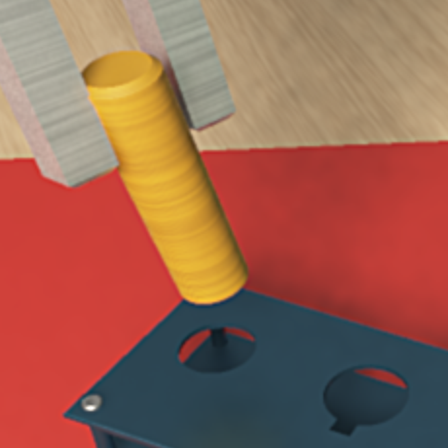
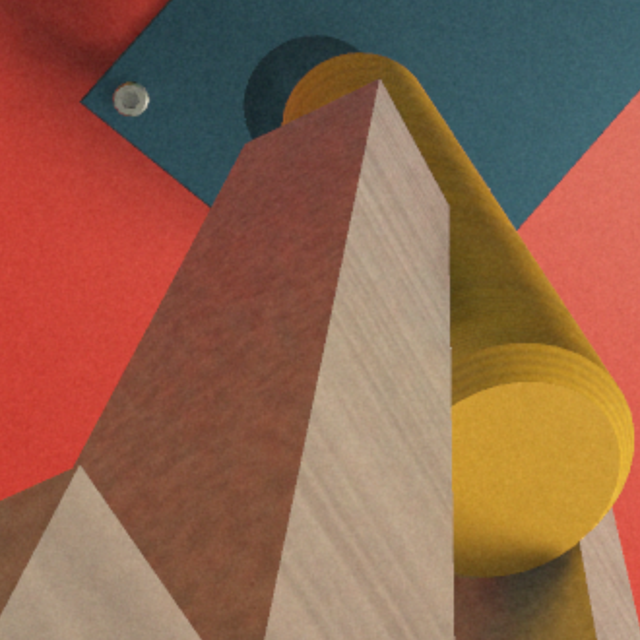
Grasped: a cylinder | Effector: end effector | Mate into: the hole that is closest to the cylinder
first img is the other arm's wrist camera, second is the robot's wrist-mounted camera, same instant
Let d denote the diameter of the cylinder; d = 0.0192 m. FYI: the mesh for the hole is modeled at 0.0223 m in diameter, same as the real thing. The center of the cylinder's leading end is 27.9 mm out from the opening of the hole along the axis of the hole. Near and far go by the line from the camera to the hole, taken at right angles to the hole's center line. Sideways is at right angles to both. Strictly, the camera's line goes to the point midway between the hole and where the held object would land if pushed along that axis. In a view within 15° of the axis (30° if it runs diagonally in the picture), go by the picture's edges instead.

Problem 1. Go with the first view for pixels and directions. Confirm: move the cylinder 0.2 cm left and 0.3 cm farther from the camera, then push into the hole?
No. Swing the cylinder's tail end 11° right and 3° farther from the camera, pivoting on its tip. Then make that move, and guide it straight in.
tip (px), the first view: [216, 282]
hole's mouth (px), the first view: [217, 347]
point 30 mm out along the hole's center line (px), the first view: [204, 271]
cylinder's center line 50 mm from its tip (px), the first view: [150, 142]
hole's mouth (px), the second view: [315, 106]
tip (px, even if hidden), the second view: [355, 119]
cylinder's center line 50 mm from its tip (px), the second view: [440, 318]
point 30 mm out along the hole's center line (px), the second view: [330, 140]
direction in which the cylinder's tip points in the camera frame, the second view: [-0.20, -0.31, 0.93]
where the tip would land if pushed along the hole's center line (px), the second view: [337, 91]
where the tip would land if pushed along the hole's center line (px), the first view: [227, 353]

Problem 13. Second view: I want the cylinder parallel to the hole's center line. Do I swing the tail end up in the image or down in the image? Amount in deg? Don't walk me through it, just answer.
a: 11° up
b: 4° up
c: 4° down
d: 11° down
a

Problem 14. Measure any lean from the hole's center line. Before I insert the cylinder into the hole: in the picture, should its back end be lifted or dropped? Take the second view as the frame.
Lifted
